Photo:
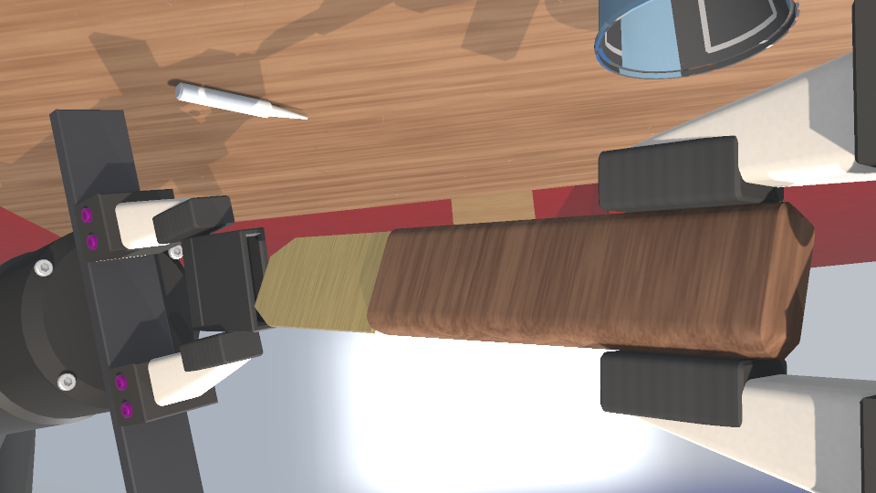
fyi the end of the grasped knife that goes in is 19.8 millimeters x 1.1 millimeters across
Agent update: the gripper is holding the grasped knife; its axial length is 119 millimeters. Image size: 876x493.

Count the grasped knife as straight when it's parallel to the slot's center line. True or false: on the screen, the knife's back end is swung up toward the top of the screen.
False

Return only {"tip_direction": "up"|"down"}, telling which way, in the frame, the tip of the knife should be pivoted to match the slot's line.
{"tip_direction": "down"}

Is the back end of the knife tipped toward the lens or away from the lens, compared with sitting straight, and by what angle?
Away from the lens, 1.8°

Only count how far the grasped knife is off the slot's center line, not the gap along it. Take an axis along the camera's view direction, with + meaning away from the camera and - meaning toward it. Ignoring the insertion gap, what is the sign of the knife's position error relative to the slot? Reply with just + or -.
-

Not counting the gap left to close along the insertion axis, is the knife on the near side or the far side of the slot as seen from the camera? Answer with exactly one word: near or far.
near

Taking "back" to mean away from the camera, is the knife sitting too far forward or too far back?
too far forward

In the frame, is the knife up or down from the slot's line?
It's down from the line in the frame.

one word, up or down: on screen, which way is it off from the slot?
down

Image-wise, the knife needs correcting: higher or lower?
Higher

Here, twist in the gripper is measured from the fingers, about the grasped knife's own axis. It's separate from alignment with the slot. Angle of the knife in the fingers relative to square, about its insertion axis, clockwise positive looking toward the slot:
+20.2°

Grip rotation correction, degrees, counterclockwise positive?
+20.2°

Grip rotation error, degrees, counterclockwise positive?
-20.2°

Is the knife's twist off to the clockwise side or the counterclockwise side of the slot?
clockwise

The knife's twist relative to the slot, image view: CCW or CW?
CW
